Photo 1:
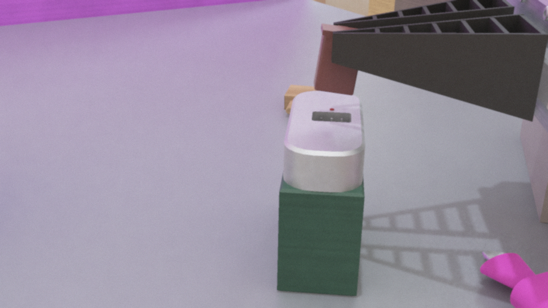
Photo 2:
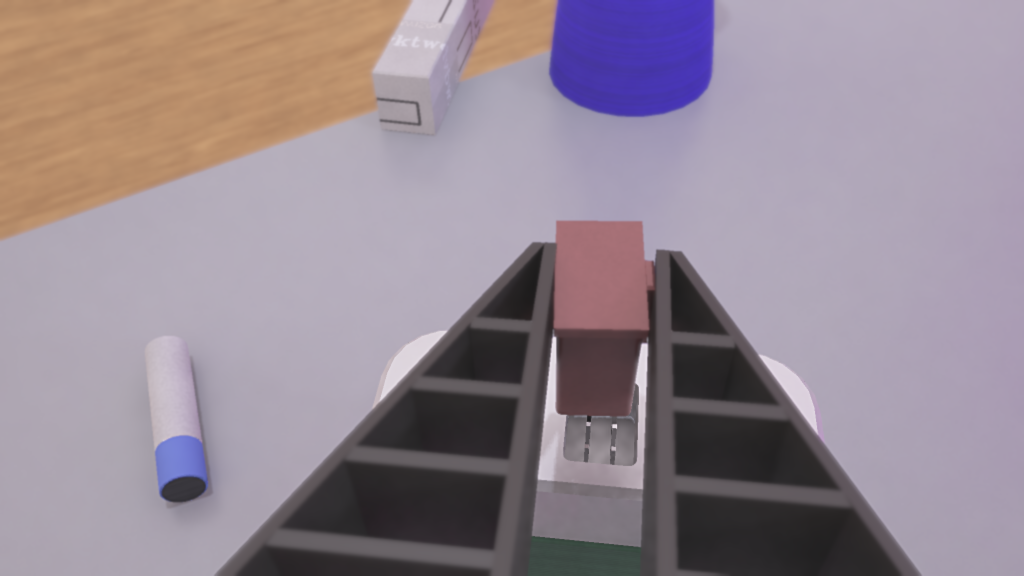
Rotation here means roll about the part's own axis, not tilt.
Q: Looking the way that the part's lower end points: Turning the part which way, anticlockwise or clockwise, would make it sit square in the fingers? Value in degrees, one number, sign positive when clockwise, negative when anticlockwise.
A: +4
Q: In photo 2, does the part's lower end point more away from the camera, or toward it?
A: away
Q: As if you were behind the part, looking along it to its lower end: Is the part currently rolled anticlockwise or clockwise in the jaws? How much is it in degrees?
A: anticlockwise, 4°
